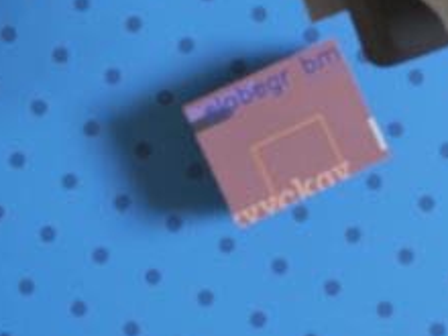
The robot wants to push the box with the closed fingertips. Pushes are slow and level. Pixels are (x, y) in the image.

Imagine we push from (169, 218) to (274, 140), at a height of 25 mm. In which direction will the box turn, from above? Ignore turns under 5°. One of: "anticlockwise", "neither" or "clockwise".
neither

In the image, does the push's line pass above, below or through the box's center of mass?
Through it

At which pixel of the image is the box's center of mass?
(286, 130)

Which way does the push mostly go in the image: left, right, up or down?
right
